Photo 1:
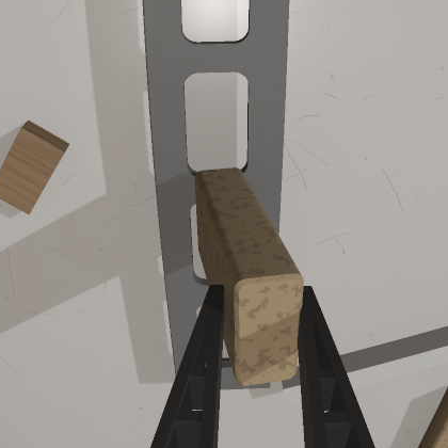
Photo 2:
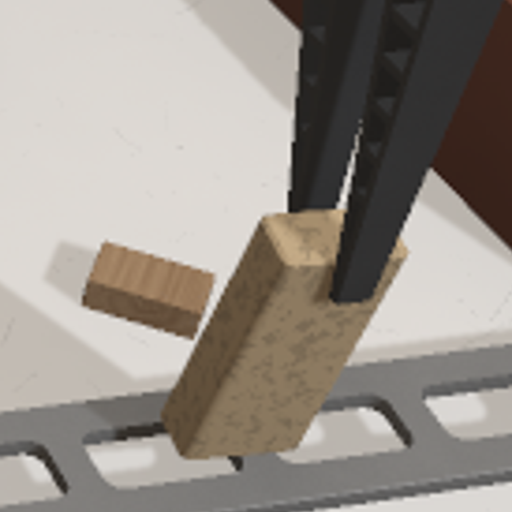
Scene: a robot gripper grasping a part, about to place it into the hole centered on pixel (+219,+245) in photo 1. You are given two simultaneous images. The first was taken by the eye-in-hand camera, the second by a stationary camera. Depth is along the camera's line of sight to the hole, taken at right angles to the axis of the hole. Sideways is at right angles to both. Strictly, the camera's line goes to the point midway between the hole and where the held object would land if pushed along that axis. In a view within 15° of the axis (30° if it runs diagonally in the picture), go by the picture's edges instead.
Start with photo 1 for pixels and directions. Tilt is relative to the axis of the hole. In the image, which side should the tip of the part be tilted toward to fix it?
Right
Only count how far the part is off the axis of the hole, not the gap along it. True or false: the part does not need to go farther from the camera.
False
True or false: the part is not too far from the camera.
True
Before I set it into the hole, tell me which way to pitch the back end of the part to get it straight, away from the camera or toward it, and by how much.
Away from the camera by 3°
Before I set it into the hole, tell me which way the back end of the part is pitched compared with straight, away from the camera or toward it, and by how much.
Toward the camera by 3°
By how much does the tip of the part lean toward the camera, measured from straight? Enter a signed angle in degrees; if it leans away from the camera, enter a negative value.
-3°
